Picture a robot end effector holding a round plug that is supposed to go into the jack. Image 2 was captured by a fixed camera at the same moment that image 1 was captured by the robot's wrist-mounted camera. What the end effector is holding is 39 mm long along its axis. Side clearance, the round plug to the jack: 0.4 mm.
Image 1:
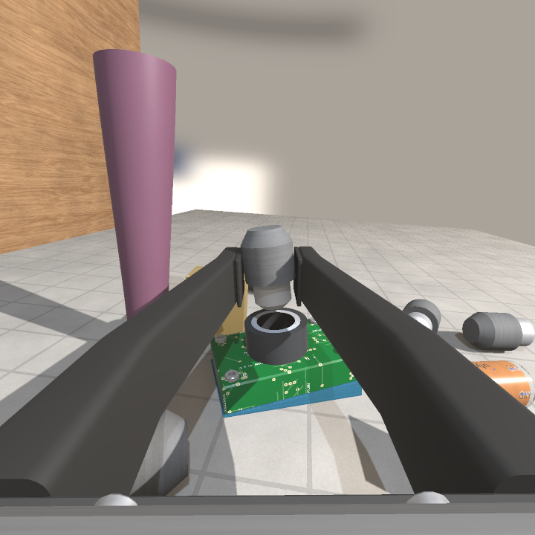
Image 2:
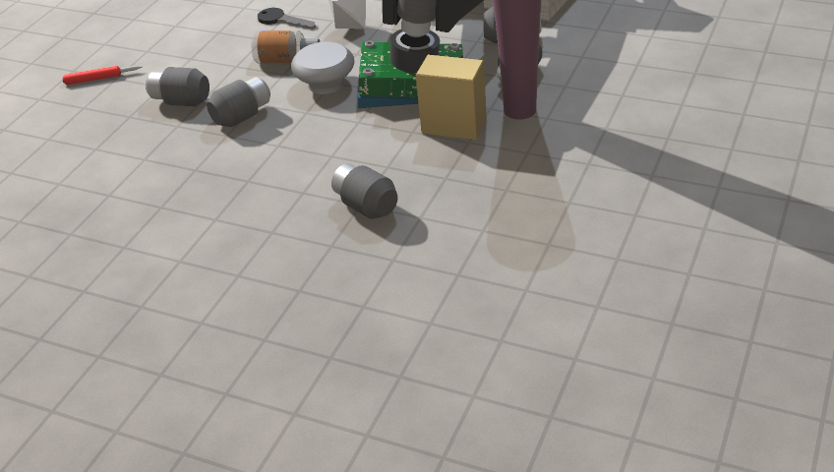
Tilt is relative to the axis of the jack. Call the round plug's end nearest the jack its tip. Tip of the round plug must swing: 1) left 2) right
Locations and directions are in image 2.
2
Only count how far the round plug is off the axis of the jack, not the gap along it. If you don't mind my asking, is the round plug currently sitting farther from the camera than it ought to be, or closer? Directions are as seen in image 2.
closer
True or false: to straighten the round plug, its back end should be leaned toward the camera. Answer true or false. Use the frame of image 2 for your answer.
false
